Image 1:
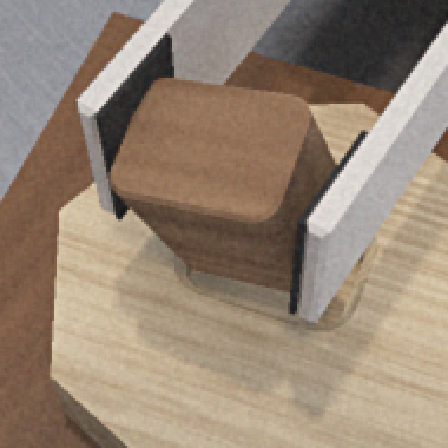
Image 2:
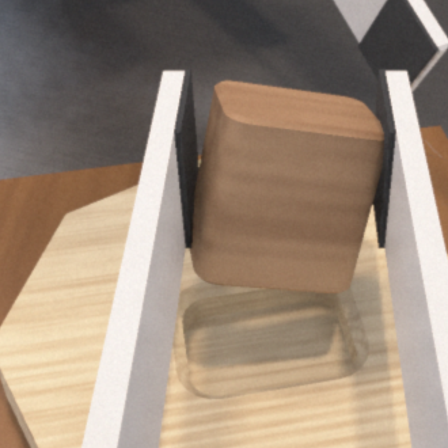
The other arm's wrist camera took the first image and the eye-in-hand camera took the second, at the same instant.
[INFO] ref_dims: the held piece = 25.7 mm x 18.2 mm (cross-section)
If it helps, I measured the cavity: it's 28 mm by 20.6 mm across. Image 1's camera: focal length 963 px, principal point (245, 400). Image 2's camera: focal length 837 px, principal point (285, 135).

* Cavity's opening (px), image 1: (276, 253)
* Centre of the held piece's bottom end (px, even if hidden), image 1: (267, 230)
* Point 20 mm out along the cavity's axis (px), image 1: (282, 178)
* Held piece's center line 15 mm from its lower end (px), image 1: (235, 187)
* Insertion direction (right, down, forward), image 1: [-0.02, 0.42, 0.91]
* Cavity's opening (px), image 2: (267, 327)
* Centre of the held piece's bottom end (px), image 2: (266, 261)
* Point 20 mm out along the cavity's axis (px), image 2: (266, 244)
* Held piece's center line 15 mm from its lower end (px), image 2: (285, 179)
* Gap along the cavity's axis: 11.7 mm
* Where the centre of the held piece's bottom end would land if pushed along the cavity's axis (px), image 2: (267, 308)
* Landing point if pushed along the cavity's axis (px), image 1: (264, 271)

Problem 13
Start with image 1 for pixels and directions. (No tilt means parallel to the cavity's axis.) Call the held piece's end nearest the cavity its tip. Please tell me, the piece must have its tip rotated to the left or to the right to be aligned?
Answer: To the left.

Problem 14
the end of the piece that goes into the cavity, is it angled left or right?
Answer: right

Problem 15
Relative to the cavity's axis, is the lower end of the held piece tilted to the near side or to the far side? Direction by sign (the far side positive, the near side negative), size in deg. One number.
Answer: 11.1

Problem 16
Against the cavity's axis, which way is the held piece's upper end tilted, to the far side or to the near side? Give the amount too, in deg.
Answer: 11.1 deg to the near side

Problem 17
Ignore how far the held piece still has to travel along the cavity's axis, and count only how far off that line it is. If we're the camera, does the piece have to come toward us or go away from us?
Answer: away from us

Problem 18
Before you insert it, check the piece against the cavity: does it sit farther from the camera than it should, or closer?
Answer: Closer

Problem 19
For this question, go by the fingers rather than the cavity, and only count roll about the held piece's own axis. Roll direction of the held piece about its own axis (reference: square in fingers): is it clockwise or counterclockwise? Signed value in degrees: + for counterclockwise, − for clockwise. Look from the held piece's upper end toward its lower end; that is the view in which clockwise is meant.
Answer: 12.2

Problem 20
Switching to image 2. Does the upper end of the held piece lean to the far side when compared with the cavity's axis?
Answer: Yes

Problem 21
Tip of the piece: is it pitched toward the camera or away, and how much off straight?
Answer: Toward, 18.2°
